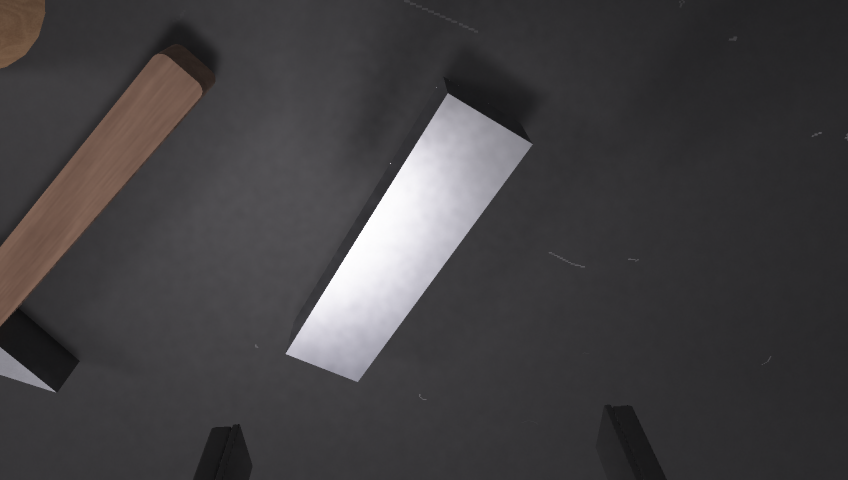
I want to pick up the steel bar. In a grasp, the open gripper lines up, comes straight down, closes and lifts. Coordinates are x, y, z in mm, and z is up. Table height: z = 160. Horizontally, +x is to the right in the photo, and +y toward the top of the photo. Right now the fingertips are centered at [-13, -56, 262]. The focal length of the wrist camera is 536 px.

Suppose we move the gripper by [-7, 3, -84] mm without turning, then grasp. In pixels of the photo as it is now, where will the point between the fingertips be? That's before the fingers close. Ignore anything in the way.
[397, 257]

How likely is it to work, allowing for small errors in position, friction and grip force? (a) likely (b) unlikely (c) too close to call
b

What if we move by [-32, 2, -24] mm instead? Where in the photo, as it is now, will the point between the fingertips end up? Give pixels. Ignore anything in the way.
[314, 367]

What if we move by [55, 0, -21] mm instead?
[602, 371]
